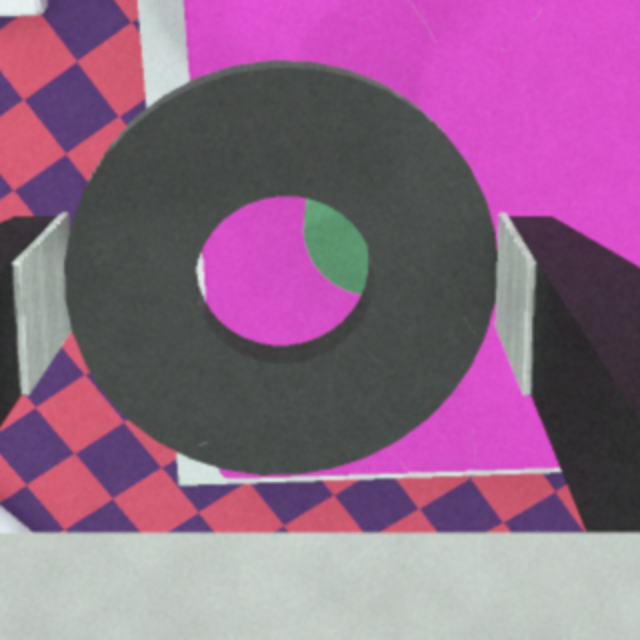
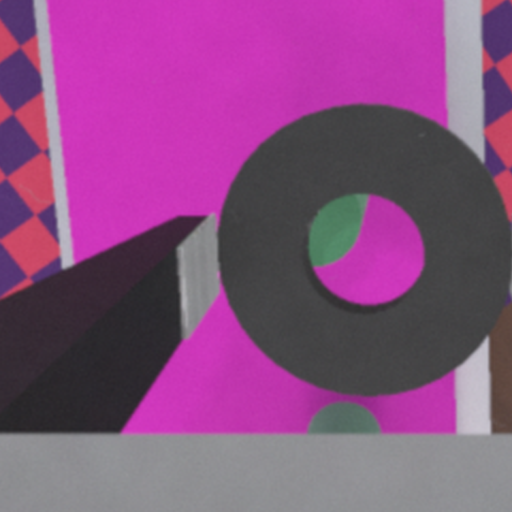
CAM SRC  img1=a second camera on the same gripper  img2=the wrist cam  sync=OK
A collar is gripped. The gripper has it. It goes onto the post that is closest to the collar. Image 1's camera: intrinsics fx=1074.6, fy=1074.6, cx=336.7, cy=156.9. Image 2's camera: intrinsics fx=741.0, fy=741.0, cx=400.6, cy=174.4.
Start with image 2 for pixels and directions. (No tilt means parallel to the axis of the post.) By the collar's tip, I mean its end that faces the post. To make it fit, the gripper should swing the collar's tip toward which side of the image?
Left

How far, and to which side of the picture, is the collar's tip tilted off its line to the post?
5° to the right

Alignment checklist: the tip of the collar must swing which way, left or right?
left

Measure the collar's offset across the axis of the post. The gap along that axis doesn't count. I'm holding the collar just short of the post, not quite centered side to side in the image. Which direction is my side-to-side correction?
Leftward.

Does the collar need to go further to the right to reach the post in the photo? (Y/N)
N

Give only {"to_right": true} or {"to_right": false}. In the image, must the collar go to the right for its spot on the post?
{"to_right": false}

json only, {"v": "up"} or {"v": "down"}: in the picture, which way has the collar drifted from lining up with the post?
{"v": "down"}
